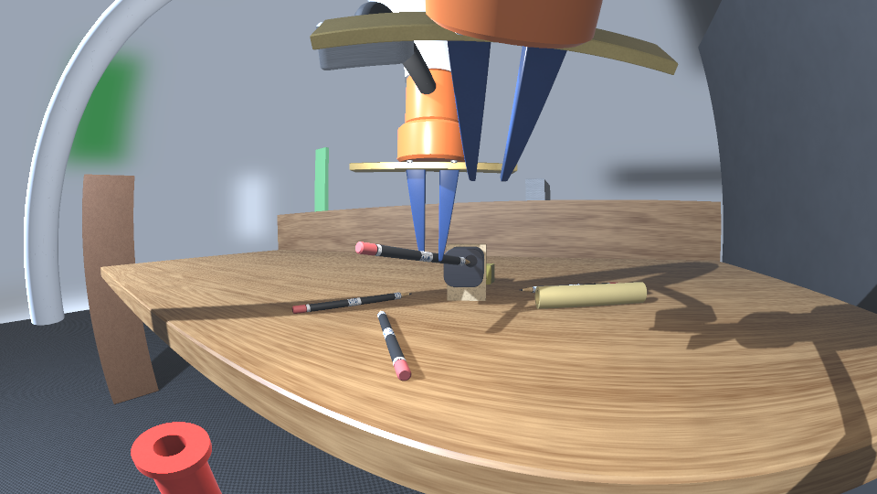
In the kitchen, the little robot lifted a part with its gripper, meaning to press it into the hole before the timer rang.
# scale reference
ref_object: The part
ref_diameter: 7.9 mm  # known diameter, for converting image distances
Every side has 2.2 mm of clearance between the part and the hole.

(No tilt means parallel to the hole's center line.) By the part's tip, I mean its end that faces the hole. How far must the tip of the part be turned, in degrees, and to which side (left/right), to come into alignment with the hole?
26.5 degrees, left

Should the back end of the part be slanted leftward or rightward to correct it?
It should be slanted rightward.

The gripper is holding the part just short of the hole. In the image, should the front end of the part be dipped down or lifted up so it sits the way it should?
up

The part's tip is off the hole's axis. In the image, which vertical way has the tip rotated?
Down
